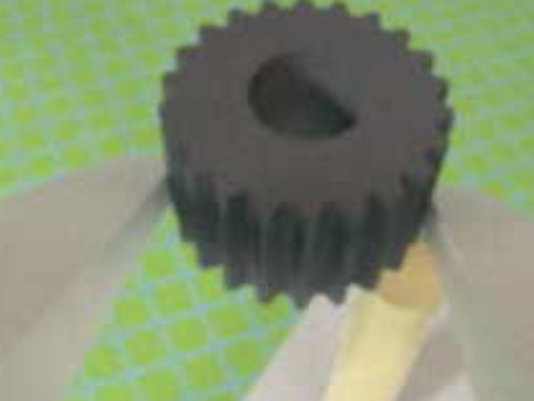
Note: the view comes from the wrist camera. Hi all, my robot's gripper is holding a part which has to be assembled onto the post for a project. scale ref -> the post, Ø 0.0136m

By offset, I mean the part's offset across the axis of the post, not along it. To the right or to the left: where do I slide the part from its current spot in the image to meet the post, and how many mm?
To the right, 18.5 mm

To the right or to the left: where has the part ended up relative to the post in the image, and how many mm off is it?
To the left, 18.5 mm

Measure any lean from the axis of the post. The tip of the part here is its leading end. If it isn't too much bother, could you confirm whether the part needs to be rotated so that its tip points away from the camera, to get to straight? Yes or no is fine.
No
